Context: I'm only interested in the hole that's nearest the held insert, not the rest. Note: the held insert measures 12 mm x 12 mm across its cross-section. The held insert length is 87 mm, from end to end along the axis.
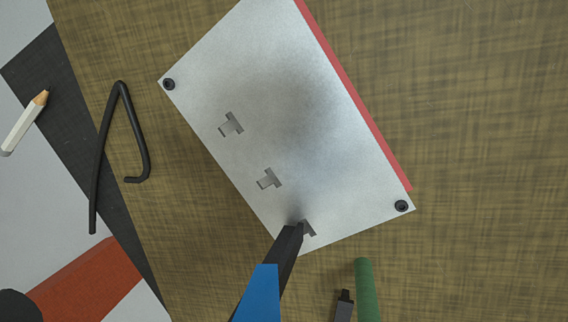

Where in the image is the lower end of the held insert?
[293, 230]
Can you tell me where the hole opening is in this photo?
[302, 230]
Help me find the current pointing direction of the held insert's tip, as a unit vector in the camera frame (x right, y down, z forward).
[0.28, -0.24, 0.93]
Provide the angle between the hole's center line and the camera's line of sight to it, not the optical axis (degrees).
37
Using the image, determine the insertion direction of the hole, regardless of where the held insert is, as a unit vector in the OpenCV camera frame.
[0.21, -0.33, 0.92]
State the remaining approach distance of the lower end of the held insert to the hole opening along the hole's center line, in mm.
2.2 mm
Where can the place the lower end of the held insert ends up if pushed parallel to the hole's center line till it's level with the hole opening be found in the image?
[294, 228]
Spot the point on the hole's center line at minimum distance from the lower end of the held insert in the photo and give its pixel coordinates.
[301, 232]
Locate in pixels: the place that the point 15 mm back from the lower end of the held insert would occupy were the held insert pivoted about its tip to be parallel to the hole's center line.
[288, 247]
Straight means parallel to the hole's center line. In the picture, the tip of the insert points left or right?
right
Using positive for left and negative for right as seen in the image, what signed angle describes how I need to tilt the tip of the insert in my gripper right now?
5°
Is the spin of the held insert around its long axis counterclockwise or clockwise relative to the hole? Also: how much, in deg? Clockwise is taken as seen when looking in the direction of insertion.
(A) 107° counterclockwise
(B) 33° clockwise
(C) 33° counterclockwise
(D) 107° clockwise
B
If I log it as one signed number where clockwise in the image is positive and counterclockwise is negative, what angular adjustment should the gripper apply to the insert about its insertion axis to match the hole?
-33°
